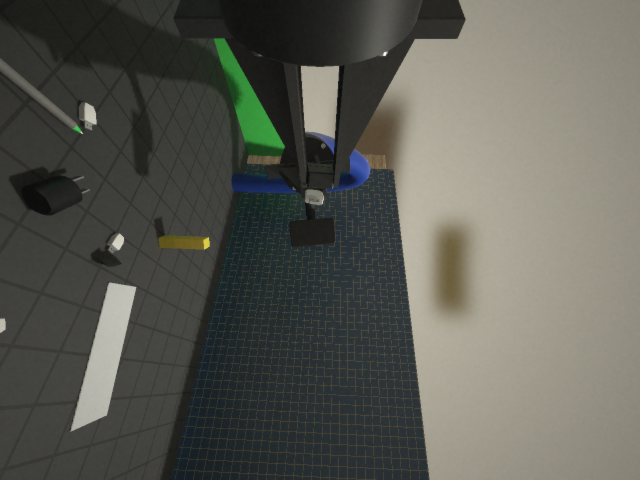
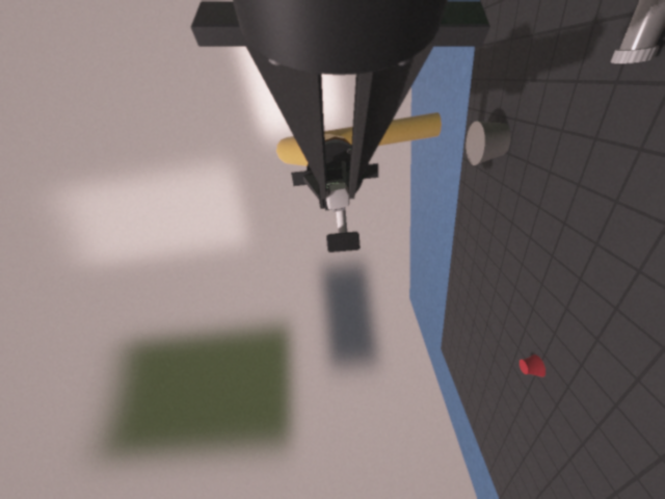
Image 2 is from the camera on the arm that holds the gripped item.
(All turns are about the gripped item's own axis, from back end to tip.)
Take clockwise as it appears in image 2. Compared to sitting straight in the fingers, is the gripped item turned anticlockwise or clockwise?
anticlockwise
